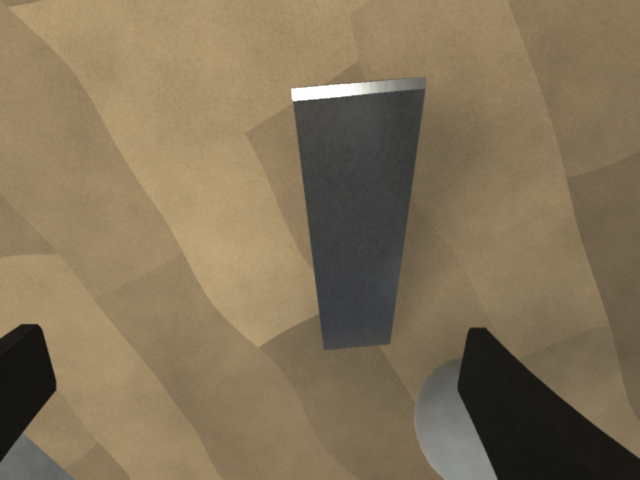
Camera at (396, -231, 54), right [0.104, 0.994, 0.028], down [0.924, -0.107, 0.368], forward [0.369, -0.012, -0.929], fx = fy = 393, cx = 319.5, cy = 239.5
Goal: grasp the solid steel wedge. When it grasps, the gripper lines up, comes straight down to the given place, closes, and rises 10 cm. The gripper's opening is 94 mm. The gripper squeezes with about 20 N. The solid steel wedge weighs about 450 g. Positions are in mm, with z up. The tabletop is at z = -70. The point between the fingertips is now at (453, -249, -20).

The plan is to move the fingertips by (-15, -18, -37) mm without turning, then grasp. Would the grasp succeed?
No.

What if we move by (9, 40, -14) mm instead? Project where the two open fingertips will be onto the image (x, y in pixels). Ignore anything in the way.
(244, 331) and (590, 334)

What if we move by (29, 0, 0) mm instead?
(91, 451) and (459, 450)

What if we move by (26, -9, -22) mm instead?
(96, 382) and (405, 382)

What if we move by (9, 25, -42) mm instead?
(211, 290) and (490, 293)

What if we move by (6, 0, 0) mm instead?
(58, 375) and (461, 377)

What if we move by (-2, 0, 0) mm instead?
(48, 350) and (463, 352)
